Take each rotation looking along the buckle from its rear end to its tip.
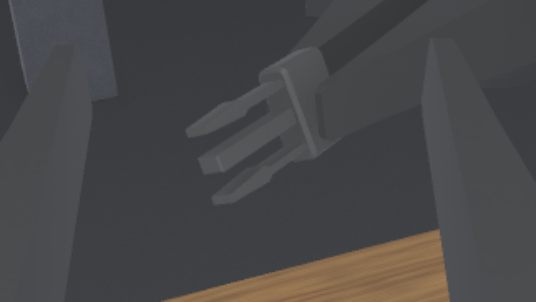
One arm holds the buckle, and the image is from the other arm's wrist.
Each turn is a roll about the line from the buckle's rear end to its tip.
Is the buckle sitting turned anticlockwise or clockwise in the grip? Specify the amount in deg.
clockwise, 17 deg
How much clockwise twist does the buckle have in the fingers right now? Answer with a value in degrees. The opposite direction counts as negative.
17
